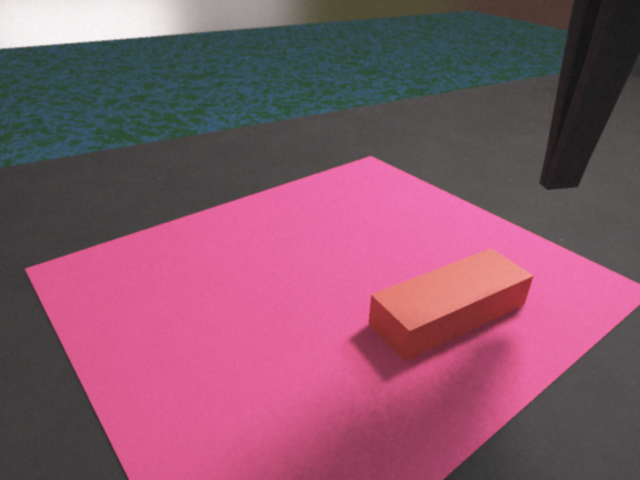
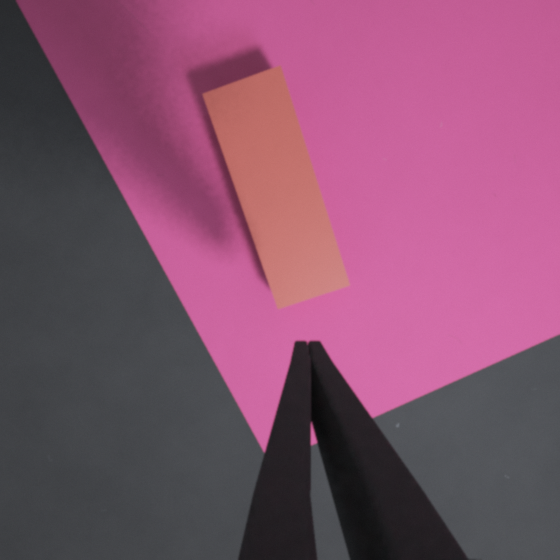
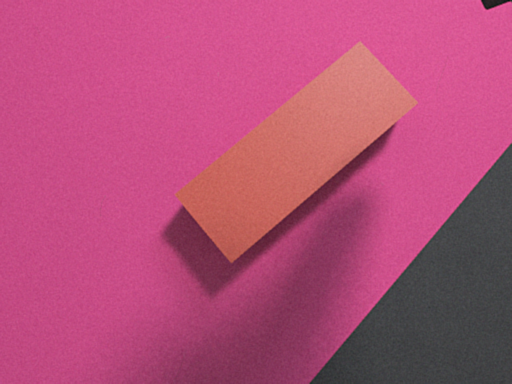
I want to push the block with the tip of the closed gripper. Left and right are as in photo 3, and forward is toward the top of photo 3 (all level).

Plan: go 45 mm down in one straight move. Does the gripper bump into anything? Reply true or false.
false
